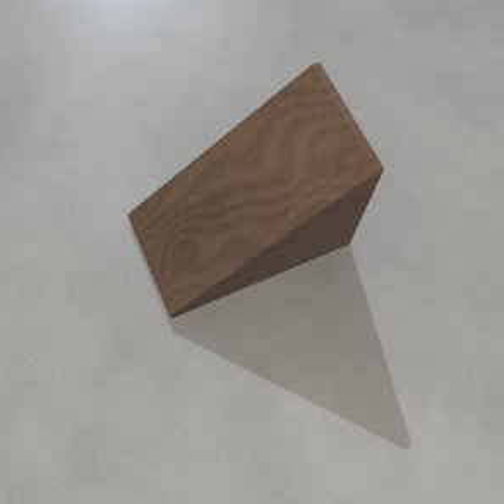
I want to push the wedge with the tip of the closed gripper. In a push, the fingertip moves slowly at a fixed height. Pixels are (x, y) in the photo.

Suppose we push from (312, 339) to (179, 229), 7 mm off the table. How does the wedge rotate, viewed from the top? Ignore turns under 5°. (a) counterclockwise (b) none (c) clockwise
c
